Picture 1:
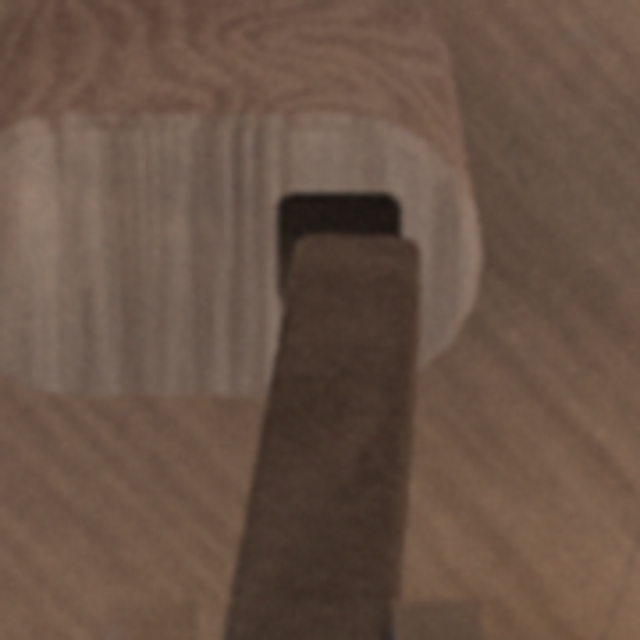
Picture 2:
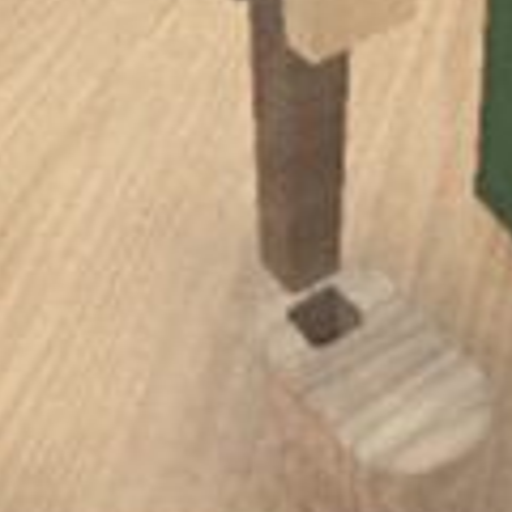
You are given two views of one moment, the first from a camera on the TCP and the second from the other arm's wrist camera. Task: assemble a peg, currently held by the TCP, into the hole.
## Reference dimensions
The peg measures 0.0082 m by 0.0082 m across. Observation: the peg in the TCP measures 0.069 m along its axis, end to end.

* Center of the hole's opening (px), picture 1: [338, 252]
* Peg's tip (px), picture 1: [357, 293]
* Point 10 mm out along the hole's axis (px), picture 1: [340, 315]
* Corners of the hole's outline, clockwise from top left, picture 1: [274, 194], [402, 193], [400, 310], [275, 310]
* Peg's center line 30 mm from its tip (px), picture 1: [324, 551]
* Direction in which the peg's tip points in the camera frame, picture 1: [0.08, -0.31, 0.95]
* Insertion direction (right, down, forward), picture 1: [0.00, -0.28, 0.96]
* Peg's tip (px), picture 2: [299, 263]
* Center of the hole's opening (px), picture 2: [325, 315]
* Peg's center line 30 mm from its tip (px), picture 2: [299, 90]
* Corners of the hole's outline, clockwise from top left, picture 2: [281, 311], [332, 281], [369, 320], [317, 351]
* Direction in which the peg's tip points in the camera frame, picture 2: [0.01, 0.59, 0.81]
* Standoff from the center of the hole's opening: 12 mm
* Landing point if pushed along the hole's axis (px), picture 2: [306, 319]
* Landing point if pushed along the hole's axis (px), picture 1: [353, 219]
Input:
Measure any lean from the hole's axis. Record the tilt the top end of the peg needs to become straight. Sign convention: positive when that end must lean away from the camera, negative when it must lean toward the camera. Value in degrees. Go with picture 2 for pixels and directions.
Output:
3.1°
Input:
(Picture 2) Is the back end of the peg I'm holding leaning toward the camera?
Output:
Yes.
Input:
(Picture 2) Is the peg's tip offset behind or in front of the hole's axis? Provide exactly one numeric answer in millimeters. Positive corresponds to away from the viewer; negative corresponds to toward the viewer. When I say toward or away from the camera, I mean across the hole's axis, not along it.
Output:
0
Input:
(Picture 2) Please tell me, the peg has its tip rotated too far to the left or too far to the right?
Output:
Too far to the left.
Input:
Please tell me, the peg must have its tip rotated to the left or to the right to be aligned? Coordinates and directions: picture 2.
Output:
To the right.
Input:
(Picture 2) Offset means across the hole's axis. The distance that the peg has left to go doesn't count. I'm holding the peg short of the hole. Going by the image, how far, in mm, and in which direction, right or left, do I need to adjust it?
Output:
3 mm, right
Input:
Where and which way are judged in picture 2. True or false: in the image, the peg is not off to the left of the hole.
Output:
False
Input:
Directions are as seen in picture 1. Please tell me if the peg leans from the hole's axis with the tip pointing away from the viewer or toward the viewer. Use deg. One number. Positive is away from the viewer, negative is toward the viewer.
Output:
-1.7
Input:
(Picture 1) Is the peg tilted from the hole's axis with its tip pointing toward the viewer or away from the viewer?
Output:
Toward
